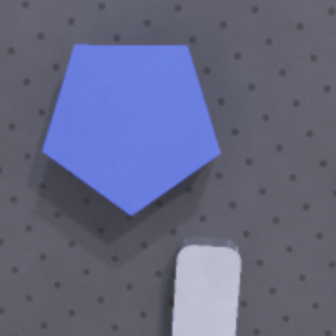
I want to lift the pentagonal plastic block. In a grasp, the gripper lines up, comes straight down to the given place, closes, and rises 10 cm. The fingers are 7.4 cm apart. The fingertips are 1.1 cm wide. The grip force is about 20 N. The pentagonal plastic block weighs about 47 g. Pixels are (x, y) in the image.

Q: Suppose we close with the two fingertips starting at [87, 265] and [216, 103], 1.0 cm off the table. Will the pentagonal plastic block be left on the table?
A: Yes.
